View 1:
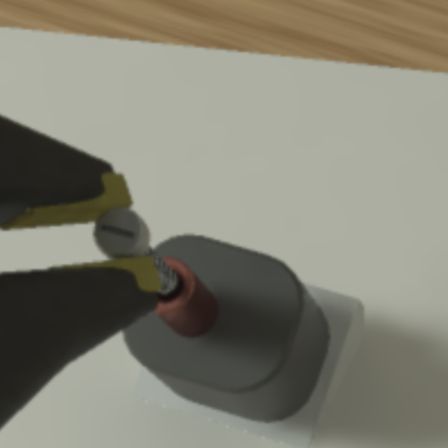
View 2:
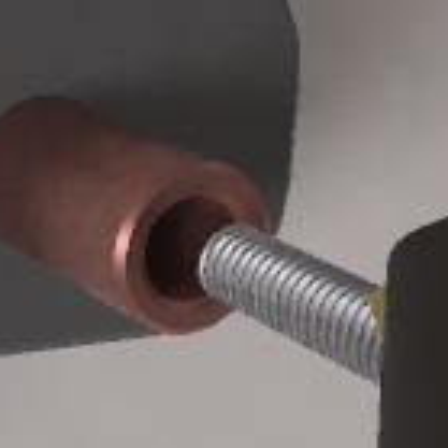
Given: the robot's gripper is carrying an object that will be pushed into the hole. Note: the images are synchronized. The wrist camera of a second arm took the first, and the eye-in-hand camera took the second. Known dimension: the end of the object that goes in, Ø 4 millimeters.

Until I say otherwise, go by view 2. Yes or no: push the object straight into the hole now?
Yes. It's lined up and straight, so push it straight in.
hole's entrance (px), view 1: x=165, y=284
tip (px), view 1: x=165, y=280
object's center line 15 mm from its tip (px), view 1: x=139, y=253
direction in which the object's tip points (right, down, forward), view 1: [0.18, 0.17, 0.97]
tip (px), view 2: x=231, y=261
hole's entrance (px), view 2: x=197, y=251
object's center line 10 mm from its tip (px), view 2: x=354, y=323
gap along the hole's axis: 2.2 mm
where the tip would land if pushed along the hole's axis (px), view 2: x=206, y=249
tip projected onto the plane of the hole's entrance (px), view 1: x=169, y=284
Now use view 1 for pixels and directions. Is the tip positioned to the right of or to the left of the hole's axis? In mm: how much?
right, 0.5 mm
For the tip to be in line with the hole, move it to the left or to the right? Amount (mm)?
left, 0.5 mm
